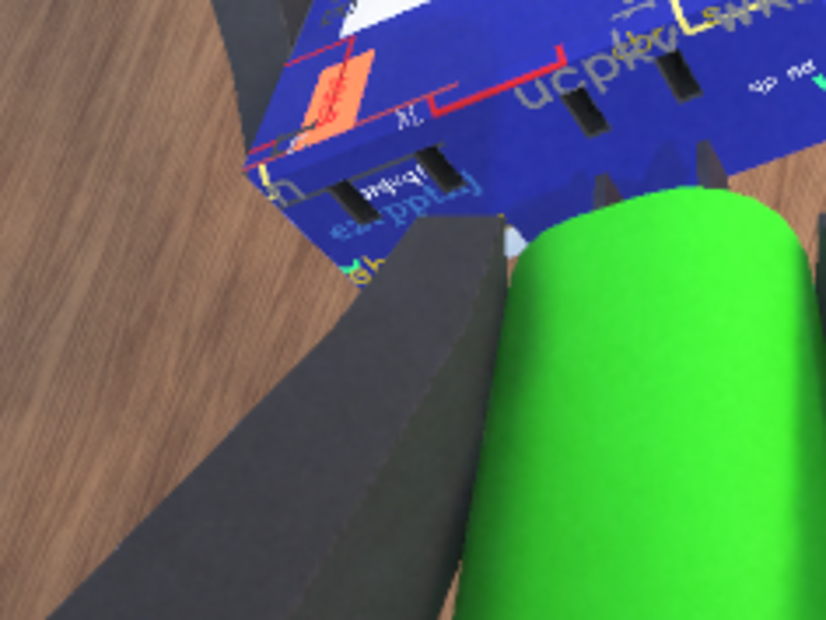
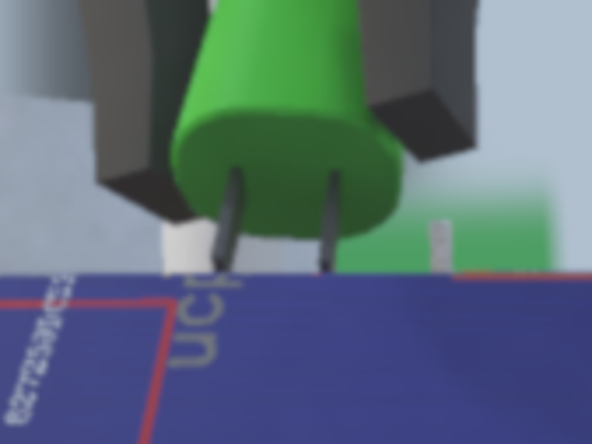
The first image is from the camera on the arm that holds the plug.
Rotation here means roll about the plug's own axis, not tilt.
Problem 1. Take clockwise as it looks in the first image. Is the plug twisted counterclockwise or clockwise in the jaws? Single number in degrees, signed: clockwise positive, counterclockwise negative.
-23
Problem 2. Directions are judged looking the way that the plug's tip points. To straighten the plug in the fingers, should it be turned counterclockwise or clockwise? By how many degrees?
clockwise, 23°
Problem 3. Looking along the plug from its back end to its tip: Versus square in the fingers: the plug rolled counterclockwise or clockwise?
counterclockwise
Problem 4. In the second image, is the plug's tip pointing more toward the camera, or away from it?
toward
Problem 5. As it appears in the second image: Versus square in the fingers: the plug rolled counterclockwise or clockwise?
clockwise
